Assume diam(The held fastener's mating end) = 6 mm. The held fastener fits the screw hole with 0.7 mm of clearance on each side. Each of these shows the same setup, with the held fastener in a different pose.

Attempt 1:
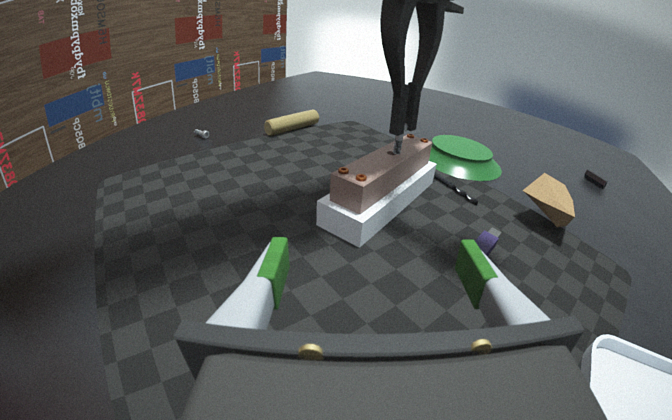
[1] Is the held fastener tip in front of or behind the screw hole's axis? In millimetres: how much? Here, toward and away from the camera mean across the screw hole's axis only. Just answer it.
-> 1 mm behind
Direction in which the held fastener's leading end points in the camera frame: [-0.07, 0.82, 0.57]

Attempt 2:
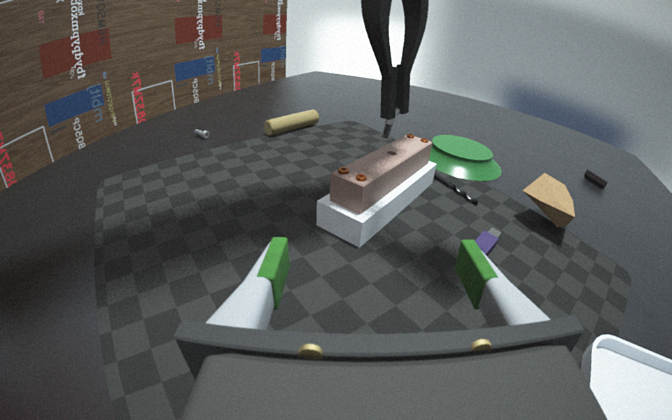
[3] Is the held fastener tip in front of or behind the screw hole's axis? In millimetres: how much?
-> 3 mm in front
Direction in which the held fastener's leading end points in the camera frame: [-0.22, 0.83, 0.51]

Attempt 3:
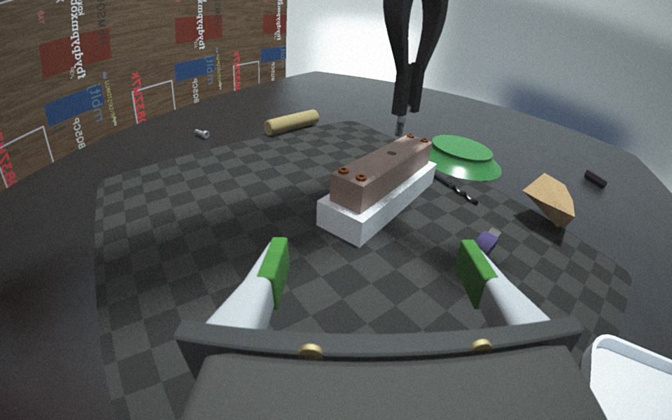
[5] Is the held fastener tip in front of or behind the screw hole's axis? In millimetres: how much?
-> 2 mm in front
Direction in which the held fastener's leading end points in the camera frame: [-0.10, 0.80, 0.59]

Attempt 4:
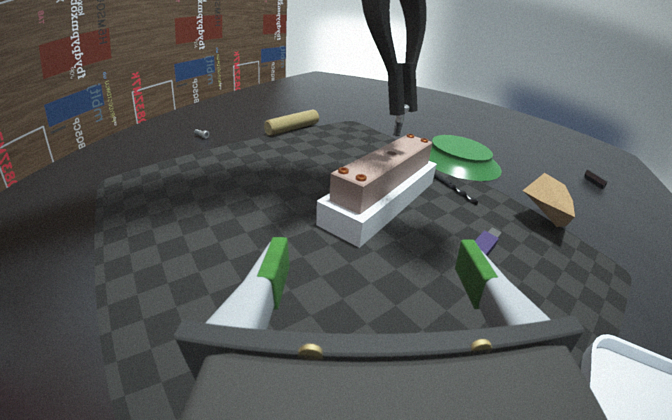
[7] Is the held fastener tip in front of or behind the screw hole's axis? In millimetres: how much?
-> 1 mm in front
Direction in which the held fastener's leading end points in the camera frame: [-0.12, 0.82, 0.56]

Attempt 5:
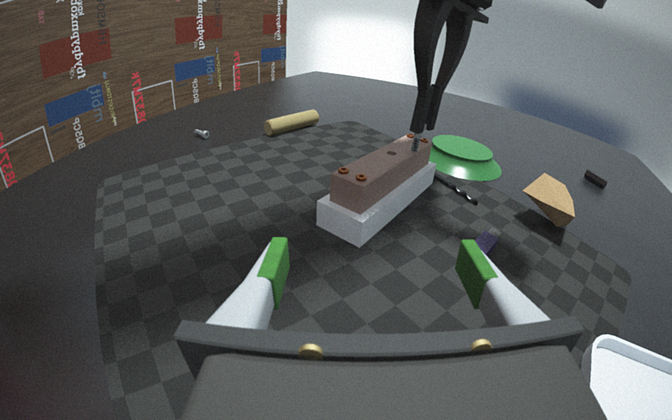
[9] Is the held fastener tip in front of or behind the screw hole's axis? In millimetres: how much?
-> 12 mm behind
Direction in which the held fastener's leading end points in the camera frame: [-0.12, 0.82, 0.56]

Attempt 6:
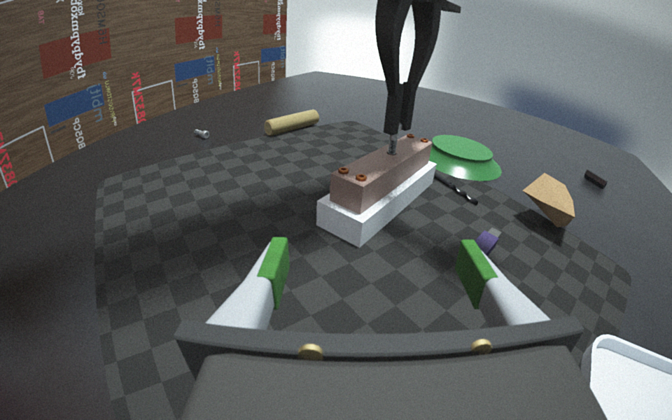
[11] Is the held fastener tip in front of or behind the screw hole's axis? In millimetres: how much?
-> 0 mm
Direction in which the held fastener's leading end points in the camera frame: [-0.05, 0.83, 0.55]

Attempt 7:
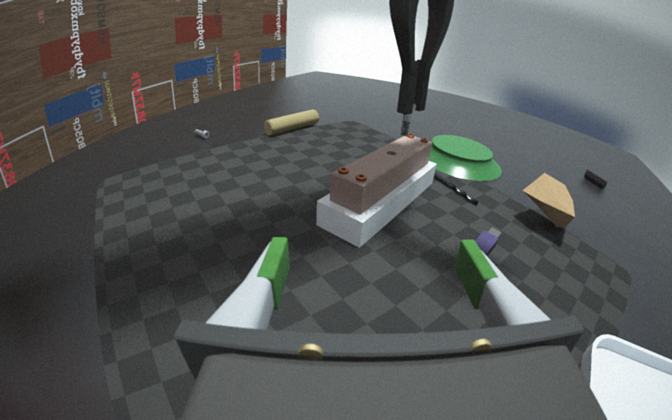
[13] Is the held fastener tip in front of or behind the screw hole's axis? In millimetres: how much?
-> 7 mm in front
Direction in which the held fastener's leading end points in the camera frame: [-0.08, 0.83, 0.55]

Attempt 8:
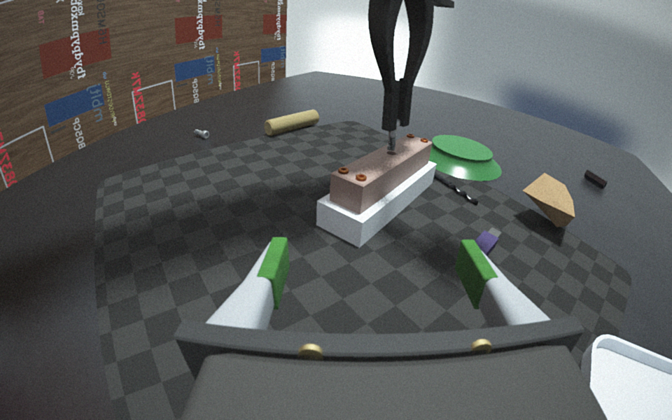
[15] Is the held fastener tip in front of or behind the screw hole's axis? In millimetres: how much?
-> 2 mm behind
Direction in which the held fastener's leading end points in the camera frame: [-0.01, 0.84, 0.54]
